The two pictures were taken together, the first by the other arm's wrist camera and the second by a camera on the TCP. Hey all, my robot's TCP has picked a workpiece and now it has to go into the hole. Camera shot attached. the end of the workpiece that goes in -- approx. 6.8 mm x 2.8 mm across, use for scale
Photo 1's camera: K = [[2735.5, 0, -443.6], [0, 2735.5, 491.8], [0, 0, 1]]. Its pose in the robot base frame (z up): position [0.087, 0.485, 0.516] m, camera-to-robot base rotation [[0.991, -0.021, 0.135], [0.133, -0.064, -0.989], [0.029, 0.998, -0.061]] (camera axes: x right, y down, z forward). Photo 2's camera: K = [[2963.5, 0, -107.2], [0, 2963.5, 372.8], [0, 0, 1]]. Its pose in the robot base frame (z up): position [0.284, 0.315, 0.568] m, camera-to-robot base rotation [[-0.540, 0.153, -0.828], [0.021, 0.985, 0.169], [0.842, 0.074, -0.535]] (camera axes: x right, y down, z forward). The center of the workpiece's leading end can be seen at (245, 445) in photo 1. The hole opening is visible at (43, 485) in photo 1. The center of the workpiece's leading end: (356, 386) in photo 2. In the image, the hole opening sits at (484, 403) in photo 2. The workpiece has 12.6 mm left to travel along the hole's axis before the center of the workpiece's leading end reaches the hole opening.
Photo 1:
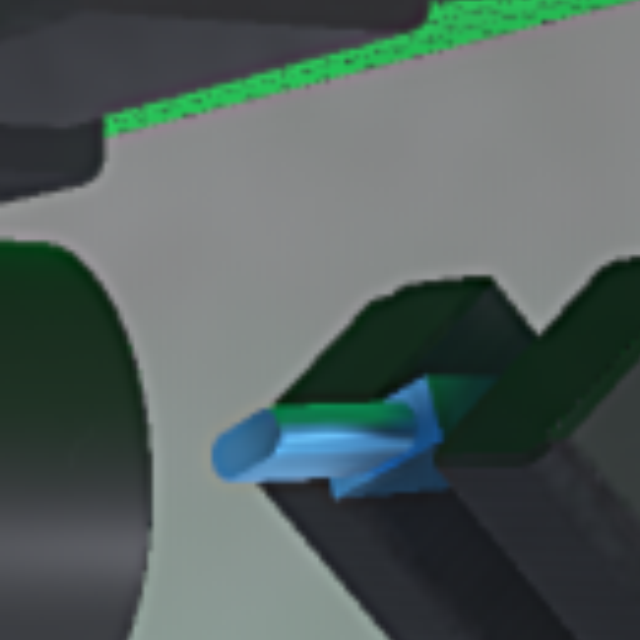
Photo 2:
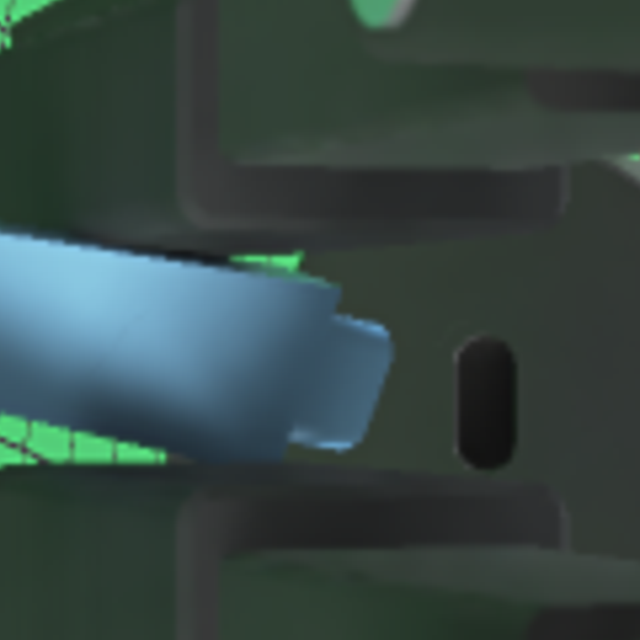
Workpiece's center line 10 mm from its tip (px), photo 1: (394, 438)
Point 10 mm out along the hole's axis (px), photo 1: (212, 487)
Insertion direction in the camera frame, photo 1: [-0.96, -0.01, -0.28]
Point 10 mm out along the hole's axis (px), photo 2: (417, 406)
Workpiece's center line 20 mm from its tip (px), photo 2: (167, 350)
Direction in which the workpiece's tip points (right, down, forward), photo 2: [0.56, 0.09, 0.82]
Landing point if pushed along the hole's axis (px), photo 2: (443, 384)
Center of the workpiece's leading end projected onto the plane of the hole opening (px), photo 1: (35, 441)

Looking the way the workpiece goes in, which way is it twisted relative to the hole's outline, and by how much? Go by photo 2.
Clockwise, 19°

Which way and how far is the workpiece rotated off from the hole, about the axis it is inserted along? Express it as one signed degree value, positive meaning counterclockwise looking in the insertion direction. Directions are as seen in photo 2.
-19°

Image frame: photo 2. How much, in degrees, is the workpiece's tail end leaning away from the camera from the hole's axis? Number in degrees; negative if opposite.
3

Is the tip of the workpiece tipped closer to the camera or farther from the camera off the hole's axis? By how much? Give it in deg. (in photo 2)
3° closer

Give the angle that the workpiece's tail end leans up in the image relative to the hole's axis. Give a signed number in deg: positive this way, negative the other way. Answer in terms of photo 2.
5

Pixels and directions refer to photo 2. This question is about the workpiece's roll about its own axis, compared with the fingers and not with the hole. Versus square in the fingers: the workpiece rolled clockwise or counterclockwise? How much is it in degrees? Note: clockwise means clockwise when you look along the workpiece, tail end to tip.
19° clockwise

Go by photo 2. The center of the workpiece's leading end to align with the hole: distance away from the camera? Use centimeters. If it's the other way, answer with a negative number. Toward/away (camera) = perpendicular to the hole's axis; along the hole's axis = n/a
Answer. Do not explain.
-0.23

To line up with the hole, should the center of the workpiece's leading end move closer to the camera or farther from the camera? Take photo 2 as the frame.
Closer

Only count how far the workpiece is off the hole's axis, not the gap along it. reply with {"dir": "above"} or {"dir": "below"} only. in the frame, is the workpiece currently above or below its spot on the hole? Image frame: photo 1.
{"dir": "above"}

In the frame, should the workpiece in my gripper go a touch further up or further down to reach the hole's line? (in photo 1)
down
